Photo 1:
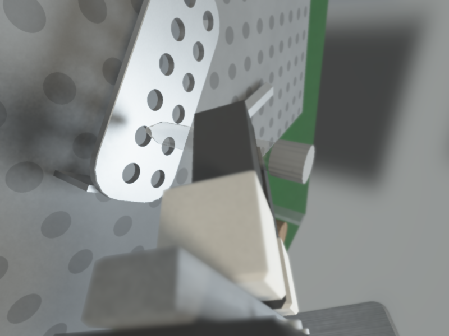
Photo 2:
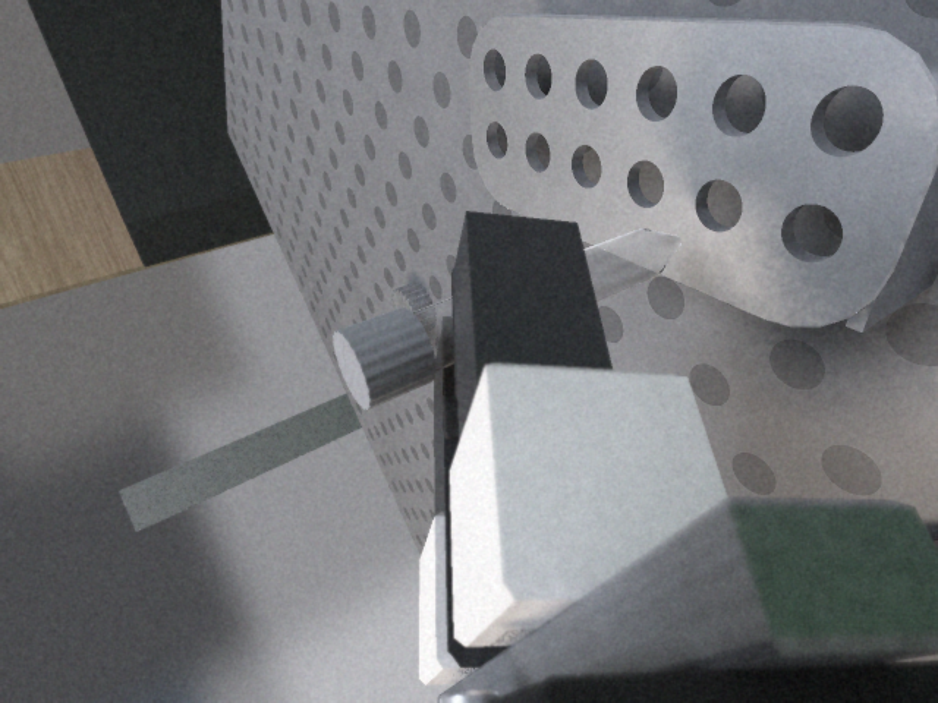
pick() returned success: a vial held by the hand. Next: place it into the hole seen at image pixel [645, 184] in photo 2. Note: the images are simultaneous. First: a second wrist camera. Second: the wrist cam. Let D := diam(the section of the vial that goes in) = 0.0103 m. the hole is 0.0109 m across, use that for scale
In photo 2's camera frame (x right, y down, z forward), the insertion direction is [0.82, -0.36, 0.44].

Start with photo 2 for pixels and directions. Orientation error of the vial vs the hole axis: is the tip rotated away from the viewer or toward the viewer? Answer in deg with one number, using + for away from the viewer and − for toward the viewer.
0
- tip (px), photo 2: (676, 241)

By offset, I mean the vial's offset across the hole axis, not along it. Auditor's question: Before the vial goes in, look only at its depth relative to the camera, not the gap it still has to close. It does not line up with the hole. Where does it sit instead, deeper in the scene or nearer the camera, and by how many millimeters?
Nearer the camera, 10.7 mm

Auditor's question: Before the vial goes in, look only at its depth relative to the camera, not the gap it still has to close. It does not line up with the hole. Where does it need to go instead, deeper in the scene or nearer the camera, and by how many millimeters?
Deeper in the scene, 10.7 mm
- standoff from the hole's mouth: 8.2 mm
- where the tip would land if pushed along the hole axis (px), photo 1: (135, 127)
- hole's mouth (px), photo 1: (155, 100)
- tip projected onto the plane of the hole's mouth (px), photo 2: (701, 231)
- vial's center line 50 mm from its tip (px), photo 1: (242, 150)
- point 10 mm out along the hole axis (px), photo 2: (614, 194)
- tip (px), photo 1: (147, 129)
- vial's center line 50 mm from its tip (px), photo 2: (481, 319)
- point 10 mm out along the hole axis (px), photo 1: (169, 102)

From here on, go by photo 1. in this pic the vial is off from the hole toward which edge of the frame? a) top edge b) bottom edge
b
